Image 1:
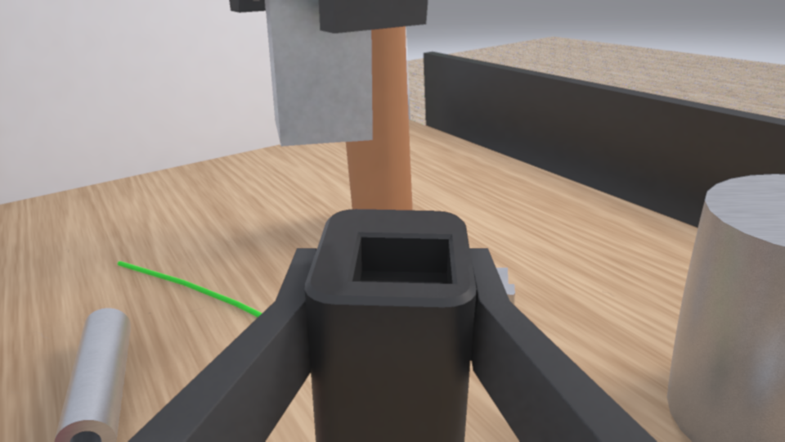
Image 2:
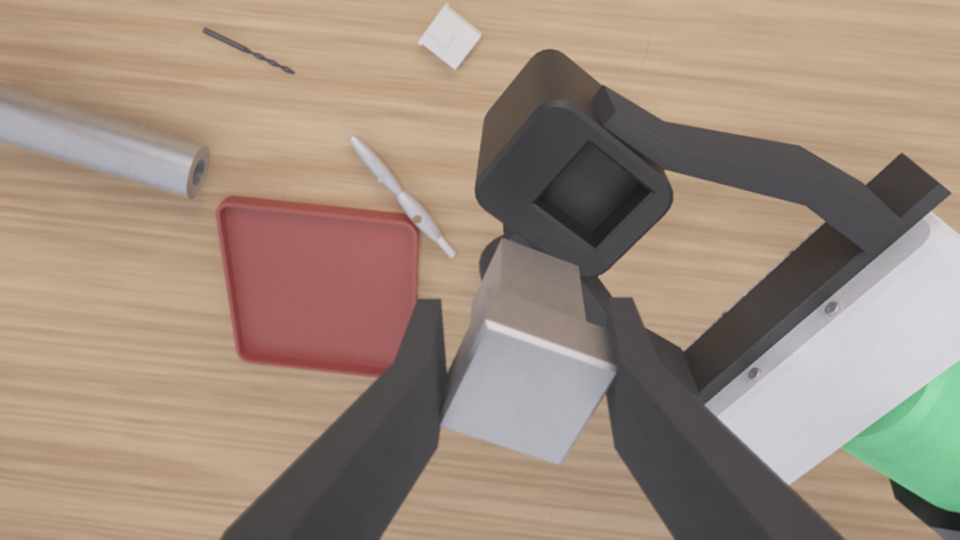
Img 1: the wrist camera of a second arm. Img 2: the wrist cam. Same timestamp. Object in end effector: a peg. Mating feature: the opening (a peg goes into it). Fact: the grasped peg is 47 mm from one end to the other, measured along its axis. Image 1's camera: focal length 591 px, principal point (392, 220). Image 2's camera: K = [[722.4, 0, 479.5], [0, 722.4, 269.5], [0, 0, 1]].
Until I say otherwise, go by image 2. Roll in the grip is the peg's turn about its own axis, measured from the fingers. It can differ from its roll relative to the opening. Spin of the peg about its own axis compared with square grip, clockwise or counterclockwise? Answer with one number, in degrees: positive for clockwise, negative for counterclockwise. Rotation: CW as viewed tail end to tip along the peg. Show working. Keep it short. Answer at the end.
Across its tip, its midline runs from (486, 271) to (561, 298)
Square in the fingers, that would run from (483, 285) to (564, 284)
So it's rolled about 24° clockwise
=> +24
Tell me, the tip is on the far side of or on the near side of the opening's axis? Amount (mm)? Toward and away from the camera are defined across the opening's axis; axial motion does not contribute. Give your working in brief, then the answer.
Image 2: tip at (524, 284), opening at (592, 199)
Image 1: tip at (321, 130), opening at (403, 256)
Let g be the gap along the axis, d the offset away from image 2's camera, and s the offset to the right in image 2
s ≈ -21.3 mm
In image 2 it looks 18.4 mm out along the axis: 0.43 g + 0.9 d + 0.1 s = 18.4
In image 1 it looks 31.2 mm out along the axis: 0.88 g - 0.34 d - 0.34 s = 31.2
Solving: g = 30.4 mm, d = 8.3 mm
=> Far side, 8.3 mm
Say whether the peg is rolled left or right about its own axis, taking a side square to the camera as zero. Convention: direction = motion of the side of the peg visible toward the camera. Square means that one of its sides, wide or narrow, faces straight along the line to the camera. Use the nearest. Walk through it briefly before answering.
Across its tip, its midline runs from (486, 271) to (561, 298)
Square to the camera, that would run from (483, 285) to (564, 284)
So it's rolled about 24° right
=> Right
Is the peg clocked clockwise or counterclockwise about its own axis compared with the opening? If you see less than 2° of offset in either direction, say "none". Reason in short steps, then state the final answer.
Across its tip, its midline runs from (486, 271) to (561, 298)
Matched to the opening, that would run from (492, 262) to (554, 306)
So it's rolled about 16° counterclockwise
=> Counterclockwise
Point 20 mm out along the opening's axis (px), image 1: (404, 183)
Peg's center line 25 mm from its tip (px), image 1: (316, 25)
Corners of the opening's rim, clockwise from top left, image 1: (361, 233), (448, 235), (453, 281), (351, 279)
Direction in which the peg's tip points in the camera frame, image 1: [0.00, 0.90, 0.43]
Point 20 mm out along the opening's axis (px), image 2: (598, 230)
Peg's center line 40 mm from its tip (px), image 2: (525, 379)
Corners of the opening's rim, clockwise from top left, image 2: (589, 144), (651, 193), (595, 250), (534, 204)
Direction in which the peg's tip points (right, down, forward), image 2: [0.05, -0.50, 0.86]
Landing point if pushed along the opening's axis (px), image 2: (523, 232)
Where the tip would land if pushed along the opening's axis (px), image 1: (326, 238)
